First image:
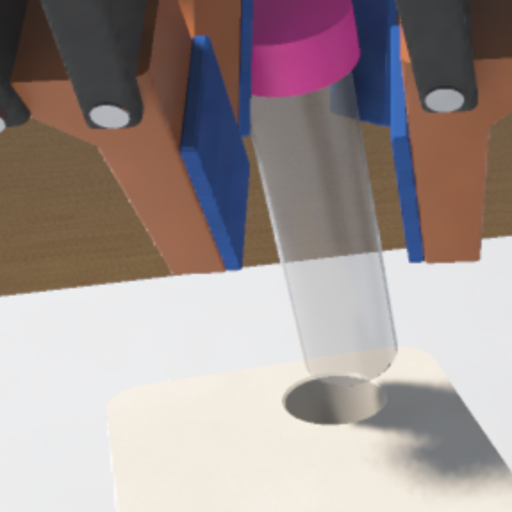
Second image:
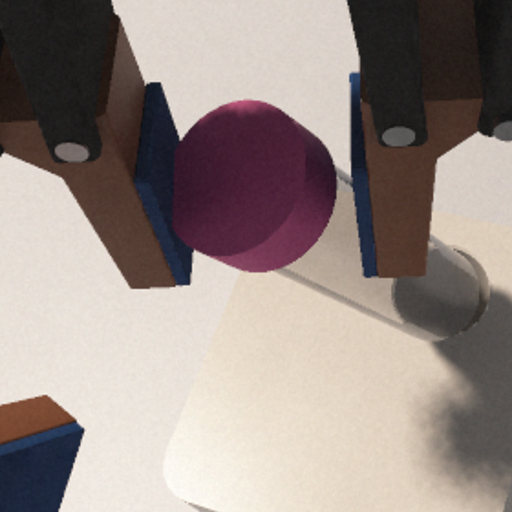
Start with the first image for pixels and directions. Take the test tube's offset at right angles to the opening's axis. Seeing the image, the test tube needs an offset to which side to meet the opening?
The left
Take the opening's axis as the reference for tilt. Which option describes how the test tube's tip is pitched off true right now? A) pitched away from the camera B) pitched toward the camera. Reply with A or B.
A
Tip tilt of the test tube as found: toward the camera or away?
As found, the tip is tilted 15° away from the camera.
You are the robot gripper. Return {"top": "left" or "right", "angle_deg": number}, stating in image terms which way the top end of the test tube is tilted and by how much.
{"top": "left", "angle_deg": 7}
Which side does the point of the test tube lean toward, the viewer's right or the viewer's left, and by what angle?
The viewer's right, 7°
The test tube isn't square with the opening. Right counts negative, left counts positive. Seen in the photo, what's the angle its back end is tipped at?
7°
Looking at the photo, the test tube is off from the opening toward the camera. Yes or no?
Yes
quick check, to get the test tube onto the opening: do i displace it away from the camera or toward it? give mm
away from the camera, 6.2 mm
